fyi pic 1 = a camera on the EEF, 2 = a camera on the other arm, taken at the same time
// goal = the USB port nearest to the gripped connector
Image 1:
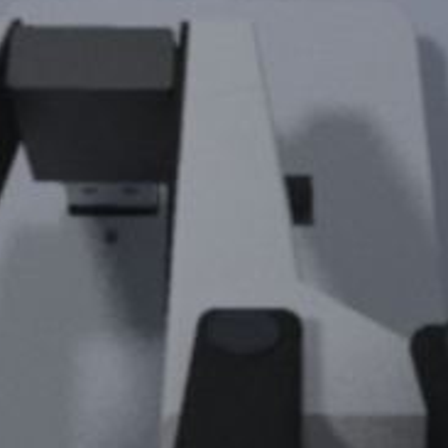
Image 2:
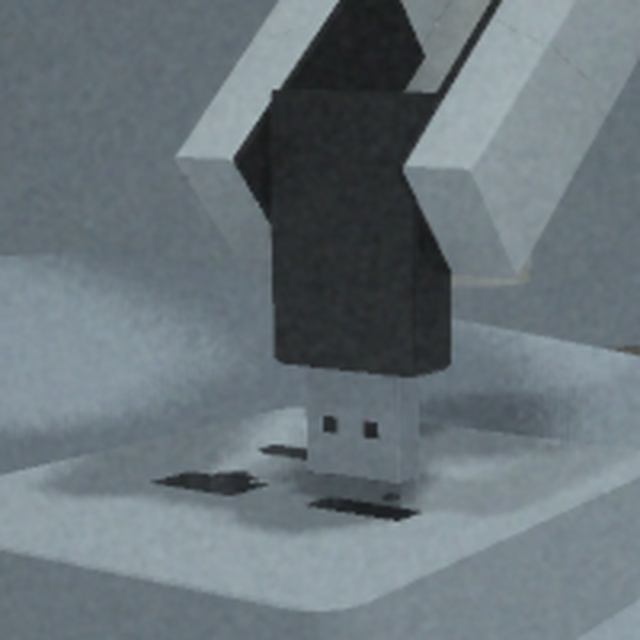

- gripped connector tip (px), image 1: [113, 188]
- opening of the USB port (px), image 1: [113, 197]
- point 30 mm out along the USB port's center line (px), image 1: [98, 108]
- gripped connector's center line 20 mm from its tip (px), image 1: [103, 131]
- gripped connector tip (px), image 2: [362, 475]
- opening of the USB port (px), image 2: [363, 508]
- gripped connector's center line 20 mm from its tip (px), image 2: [361, 292]
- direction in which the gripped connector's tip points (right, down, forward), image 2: [-0.03, 0.97, 0.25]
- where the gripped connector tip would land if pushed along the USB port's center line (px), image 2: [363, 508]
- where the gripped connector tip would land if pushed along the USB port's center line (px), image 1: [114, 198]
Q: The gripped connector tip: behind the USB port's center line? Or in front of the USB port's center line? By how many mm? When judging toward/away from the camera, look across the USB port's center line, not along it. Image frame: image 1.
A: in front, 0.1 mm
